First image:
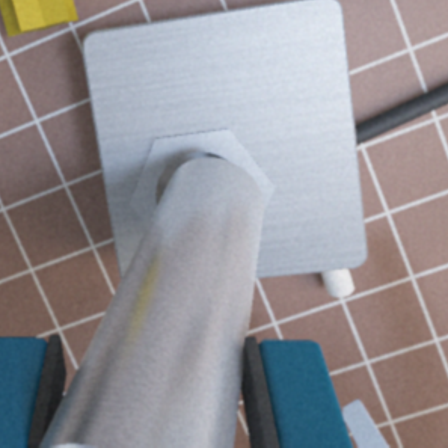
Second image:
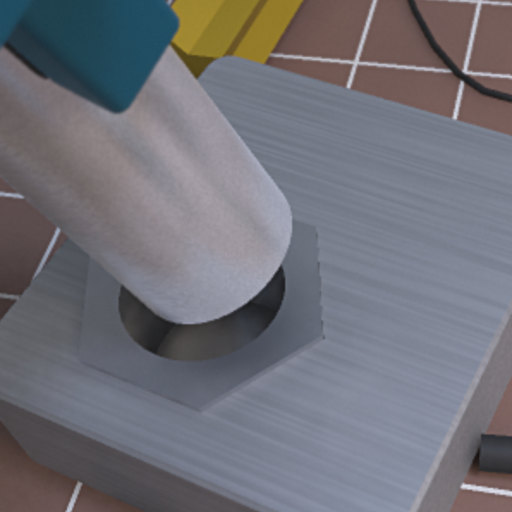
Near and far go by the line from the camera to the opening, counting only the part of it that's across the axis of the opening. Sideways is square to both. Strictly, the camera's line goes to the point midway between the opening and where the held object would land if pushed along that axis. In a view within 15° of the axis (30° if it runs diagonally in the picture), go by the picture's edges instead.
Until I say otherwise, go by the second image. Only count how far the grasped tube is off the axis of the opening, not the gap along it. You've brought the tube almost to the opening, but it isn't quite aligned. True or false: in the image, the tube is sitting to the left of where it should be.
False
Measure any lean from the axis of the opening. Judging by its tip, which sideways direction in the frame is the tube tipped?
Right
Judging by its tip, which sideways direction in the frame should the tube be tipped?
Left
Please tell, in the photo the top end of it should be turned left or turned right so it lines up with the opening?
right
